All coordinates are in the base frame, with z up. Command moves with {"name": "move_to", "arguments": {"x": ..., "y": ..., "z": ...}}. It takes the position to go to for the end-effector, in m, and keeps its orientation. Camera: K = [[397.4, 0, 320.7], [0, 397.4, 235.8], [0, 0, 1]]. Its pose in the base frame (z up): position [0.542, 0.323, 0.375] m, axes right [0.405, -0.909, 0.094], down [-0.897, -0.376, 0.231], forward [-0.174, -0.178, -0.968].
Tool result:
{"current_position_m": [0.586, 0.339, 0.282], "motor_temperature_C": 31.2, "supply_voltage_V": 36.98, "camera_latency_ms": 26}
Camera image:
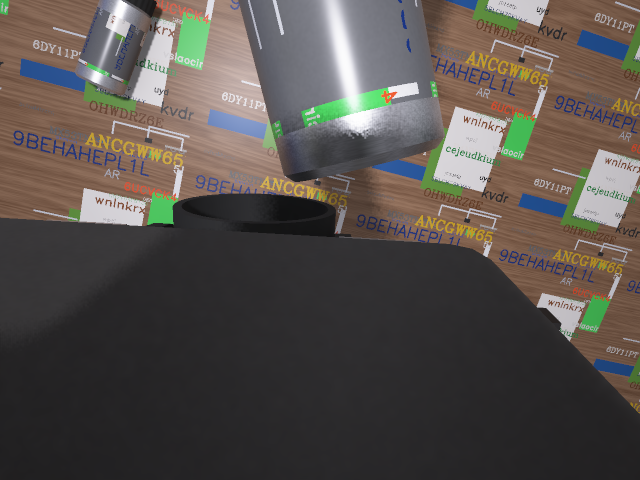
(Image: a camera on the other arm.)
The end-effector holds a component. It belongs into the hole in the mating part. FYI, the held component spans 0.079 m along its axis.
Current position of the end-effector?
[0.586, 0.339, 0.282]
